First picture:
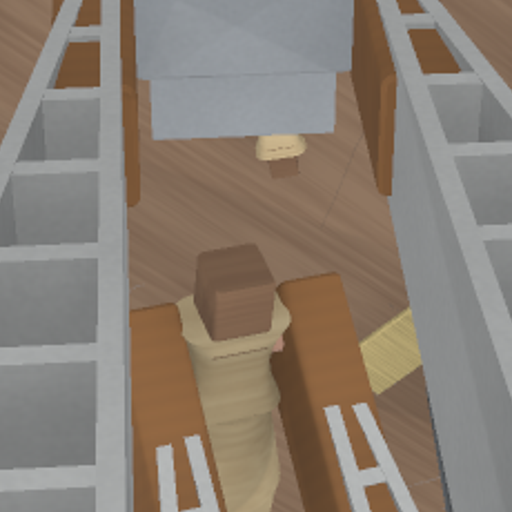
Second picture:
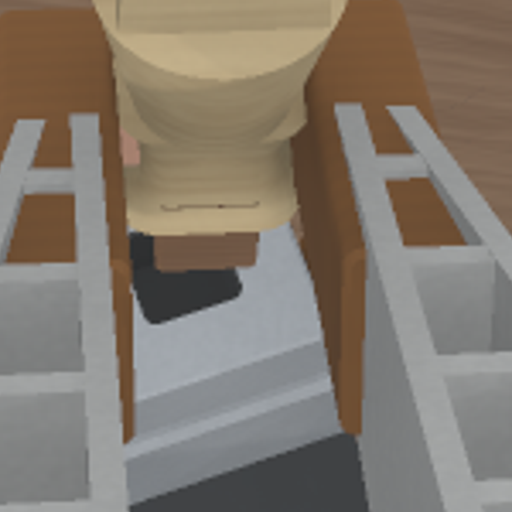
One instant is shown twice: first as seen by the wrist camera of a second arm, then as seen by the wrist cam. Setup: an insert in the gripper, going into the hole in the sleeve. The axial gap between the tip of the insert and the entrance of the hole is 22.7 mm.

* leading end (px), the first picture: (236, 267)
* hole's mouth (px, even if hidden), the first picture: (237, 87)
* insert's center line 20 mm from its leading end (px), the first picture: (225, 381)
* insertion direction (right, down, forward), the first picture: [0.00, -0.85, -0.52]
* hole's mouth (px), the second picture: (180, 266)
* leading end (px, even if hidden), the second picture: (203, 226)
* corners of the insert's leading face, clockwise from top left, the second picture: (152, 186), (247, 182), (254, 267), (157, 271)
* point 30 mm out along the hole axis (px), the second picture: (167, 120)
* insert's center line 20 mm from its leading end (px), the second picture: (211, 101)
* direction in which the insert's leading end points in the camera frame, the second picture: [-0.05, 0.50, 0.87]
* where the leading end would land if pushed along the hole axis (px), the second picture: (209, 328)
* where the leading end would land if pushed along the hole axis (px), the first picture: (236, 118)

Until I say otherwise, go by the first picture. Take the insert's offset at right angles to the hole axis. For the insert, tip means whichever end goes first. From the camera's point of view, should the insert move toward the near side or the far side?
Toward the far side.

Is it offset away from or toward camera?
Toward

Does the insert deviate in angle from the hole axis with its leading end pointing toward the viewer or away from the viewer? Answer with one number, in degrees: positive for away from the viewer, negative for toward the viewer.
-2.5

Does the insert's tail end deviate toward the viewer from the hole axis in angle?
no

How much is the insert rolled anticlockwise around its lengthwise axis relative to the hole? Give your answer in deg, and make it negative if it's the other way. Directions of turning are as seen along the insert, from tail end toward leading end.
-15.6

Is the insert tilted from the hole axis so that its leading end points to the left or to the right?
right

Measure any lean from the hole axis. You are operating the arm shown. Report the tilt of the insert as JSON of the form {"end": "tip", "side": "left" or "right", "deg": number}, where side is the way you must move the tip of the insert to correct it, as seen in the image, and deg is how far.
{"end": "tip", "side": "left", "deg": 4.6}

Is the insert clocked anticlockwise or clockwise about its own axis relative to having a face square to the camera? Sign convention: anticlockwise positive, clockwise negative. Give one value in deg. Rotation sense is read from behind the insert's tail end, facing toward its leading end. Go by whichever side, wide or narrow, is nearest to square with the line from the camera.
-23.4

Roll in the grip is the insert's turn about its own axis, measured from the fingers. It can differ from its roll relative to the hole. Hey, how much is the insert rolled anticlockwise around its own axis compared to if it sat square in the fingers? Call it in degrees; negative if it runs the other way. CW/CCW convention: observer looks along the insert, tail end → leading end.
0.0

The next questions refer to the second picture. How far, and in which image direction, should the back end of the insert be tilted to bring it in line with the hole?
3.5° to the left

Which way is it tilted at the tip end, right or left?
left
